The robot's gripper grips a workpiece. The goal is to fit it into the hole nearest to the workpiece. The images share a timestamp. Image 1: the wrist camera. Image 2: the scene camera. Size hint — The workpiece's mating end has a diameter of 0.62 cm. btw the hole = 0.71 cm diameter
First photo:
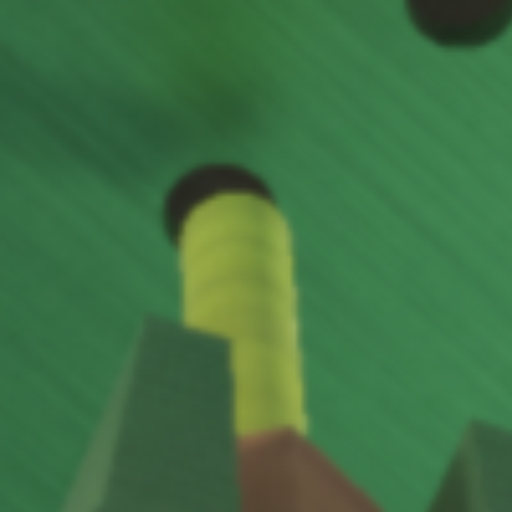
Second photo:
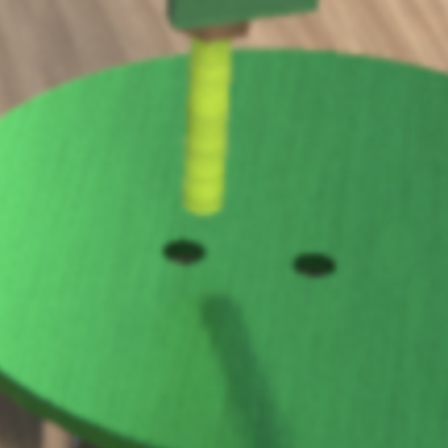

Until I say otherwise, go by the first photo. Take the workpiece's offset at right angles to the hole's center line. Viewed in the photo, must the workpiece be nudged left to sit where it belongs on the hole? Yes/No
Yes
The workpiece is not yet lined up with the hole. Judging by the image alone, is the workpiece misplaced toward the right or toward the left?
Toward the right
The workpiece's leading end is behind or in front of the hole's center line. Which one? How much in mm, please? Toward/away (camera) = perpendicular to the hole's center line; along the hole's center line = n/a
2.5 mm in front
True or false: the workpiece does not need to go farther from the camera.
False
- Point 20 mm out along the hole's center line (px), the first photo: x=226, y=376
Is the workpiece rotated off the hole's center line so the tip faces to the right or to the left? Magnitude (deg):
0.0°
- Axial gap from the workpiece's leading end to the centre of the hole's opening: 8.6 mm
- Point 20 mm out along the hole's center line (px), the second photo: x=189, y=142
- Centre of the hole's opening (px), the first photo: x=219, y=215
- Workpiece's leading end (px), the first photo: x=235, y=242
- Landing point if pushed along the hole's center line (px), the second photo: x=199, y=249
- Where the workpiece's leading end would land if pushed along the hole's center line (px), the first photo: x=232, y=177
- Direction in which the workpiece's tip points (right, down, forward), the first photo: [-0.01, -0.40, 0.92]
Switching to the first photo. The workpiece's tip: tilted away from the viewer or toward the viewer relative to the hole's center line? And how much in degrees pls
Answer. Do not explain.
0.0°
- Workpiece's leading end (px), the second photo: x=202, y=202
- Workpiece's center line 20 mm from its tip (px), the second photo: x=208, y=91
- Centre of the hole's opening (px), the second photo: x=184, y=251
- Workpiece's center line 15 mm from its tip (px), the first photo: x=242, y=367
